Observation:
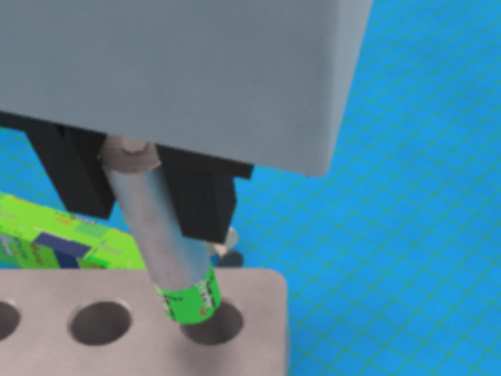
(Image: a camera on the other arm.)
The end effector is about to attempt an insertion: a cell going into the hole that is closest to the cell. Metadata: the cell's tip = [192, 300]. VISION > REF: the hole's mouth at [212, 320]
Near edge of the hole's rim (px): [217, 342]
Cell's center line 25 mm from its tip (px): [175, 254]
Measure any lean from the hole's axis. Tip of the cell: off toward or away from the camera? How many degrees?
Away, 6°
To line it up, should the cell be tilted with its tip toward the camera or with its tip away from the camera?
Tilt it 6° with its tip toward the camera.
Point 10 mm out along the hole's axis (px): [209, 302]
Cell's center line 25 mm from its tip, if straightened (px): [180, 248]
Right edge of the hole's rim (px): [242, 315]
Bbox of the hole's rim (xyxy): [182, 298, 242, 343]
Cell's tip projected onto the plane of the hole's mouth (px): [197, 323]
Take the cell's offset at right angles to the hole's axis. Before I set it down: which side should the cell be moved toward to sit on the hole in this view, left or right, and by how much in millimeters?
Right, 6 millimeters
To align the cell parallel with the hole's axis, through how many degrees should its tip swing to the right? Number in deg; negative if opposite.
-5
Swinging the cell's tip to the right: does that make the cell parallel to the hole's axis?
No
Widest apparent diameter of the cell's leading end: 59 px
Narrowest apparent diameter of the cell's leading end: 46 px
